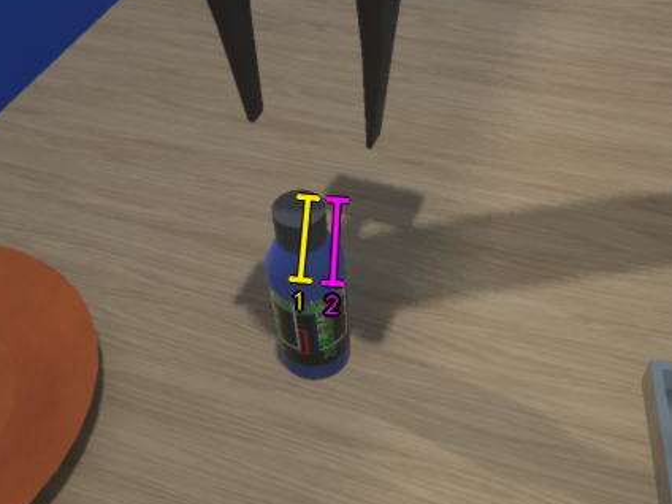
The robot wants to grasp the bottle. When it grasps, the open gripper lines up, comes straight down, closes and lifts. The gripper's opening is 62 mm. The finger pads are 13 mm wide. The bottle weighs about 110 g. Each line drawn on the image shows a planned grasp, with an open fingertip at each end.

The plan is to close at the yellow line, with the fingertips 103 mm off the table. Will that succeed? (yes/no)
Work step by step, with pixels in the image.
Open fingertips: [300, 279] and [308, 197]
Way in: clear.
The fingers overlap it by 24 mm from their tips.
Width at the pads: 30 mm
Once gripped, the pads press on it about 25° from head-on.
Weight: about 110 g
Center of mass: [309, 295], 1 mm horizontally from the middle of where it's gripped
The pads can hold that.
Answer: yes
